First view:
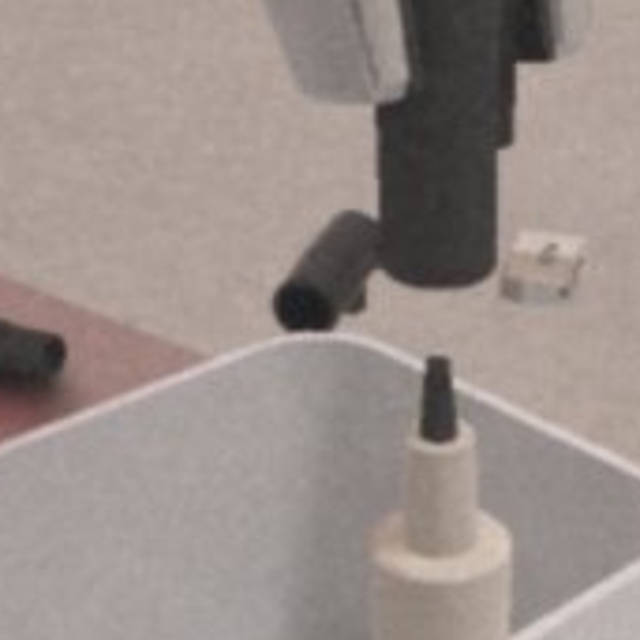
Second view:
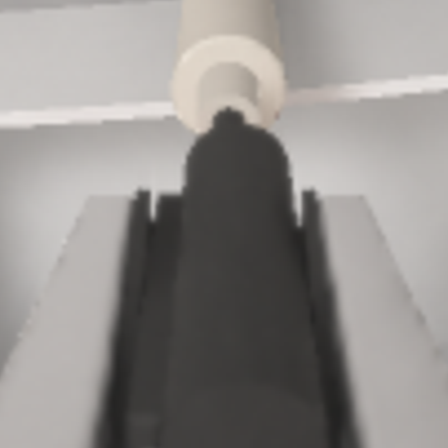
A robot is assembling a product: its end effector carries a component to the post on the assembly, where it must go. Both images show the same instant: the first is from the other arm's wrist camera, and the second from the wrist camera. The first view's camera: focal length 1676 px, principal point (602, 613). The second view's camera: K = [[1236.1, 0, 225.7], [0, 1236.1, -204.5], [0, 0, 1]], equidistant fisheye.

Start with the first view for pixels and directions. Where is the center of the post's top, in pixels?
(437, 360)

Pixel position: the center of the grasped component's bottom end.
(438, 267)

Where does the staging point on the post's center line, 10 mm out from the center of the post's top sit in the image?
(436, 266)

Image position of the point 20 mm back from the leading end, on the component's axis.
(435, 55)

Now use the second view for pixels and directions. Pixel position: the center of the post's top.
(229, 147)

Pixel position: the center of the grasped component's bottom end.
(237, 170)

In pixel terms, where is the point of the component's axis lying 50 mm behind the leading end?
(243, 433)

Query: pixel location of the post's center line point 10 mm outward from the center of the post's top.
(229, 180)

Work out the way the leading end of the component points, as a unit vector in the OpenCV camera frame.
[0.00, -0.07, 1.00]

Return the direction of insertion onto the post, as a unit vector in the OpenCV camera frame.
[0.00, -0.07, 1.00]

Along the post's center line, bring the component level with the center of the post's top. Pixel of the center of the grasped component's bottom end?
(236, 136)

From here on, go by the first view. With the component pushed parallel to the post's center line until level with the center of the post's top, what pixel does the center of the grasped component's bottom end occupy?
(440, 368)

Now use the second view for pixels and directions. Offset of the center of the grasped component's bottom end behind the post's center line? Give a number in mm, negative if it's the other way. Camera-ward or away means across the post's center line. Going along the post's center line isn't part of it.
-1.4

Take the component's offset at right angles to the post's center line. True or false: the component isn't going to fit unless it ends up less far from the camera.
False

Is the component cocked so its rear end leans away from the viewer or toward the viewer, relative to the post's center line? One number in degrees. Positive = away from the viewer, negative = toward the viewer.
0

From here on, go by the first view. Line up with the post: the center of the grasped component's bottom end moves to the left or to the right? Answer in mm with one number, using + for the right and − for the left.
-0.2
